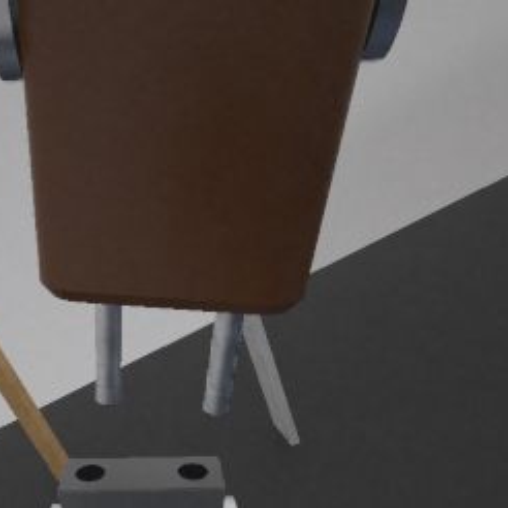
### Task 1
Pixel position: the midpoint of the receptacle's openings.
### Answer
(141, 472)

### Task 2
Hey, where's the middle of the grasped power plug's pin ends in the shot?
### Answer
(161, 407)

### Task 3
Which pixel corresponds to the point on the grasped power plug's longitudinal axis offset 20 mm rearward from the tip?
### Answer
(170, 285)

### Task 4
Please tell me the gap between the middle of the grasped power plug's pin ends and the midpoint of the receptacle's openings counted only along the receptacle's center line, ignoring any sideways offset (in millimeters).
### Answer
11.1

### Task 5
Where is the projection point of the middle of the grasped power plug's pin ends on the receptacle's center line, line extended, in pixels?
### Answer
(139, 418)

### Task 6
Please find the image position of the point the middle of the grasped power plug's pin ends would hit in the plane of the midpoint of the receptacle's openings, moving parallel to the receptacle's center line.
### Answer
(161, 460)

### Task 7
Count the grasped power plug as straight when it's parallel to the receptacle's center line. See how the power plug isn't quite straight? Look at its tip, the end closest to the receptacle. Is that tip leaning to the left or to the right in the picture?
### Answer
Left

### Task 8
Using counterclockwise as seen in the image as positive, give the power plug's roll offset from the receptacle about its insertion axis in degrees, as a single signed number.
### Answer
-7

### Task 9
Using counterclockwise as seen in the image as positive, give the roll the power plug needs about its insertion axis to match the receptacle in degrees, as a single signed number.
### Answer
7

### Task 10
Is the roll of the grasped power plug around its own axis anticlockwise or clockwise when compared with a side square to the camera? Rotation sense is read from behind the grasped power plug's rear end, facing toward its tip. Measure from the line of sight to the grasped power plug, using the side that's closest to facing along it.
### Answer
clockwise

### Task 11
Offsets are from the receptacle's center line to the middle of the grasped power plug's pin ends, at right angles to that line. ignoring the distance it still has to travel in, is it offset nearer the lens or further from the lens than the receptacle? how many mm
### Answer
further from the lens, 4.0 mm

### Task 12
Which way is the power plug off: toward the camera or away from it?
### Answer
Away from the camera, 4.0 mm.
